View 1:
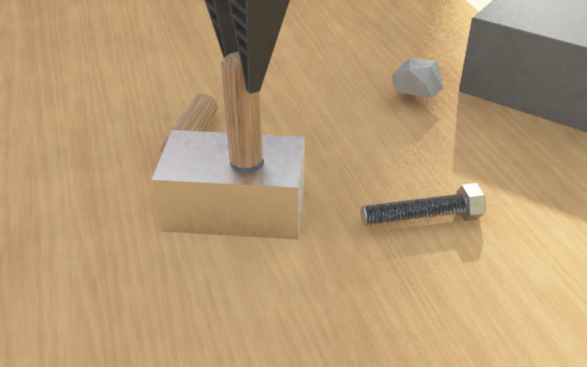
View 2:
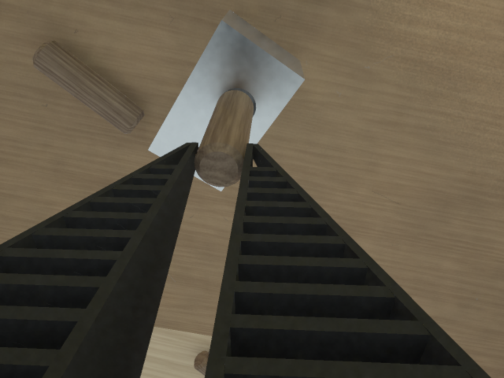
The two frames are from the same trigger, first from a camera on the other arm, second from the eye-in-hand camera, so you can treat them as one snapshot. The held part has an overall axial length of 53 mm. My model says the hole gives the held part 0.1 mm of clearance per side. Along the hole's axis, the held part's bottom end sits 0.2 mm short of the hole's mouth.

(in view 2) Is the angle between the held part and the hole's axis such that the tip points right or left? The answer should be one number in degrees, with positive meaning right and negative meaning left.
1
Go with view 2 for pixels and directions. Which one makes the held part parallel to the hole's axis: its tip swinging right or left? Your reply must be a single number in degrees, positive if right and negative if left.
-1
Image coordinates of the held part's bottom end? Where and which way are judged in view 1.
[246, 160]
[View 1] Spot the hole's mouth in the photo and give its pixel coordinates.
[247, 162]
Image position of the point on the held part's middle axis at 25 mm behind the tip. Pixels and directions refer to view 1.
[243, 115]
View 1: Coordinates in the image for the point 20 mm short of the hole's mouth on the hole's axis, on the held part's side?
[245, 126]
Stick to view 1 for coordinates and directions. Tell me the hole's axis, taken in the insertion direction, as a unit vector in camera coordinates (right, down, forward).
[0.00, 0.78, 0.63]
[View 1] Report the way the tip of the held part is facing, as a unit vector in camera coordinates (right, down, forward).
[0.01, 0.78, 0.62]
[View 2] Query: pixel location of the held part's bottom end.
[235, 106]
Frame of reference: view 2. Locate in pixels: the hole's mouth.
[237, 106]
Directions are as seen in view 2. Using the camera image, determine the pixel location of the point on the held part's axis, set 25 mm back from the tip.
[229, 130]
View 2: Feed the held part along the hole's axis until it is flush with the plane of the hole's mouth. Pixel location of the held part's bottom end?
[235, 106]
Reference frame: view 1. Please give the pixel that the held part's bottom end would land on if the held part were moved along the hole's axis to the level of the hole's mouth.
[246, 161]
